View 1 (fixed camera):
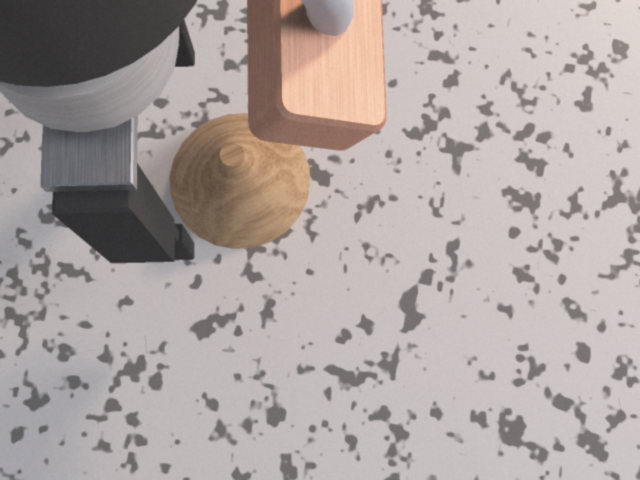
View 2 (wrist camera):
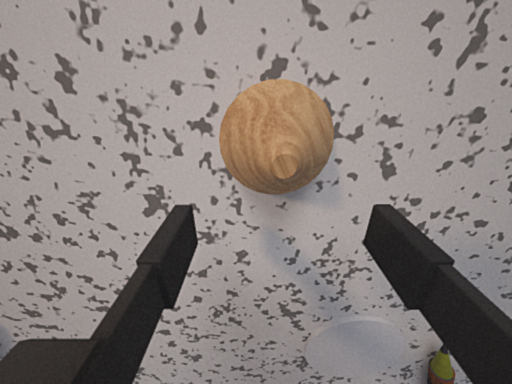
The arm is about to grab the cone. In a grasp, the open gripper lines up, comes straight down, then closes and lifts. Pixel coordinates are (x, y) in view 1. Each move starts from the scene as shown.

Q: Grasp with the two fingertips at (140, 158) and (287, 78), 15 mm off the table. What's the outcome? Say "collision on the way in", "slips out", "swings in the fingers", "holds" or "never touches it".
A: slips out

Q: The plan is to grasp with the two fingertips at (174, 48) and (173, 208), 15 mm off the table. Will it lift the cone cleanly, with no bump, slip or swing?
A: No.
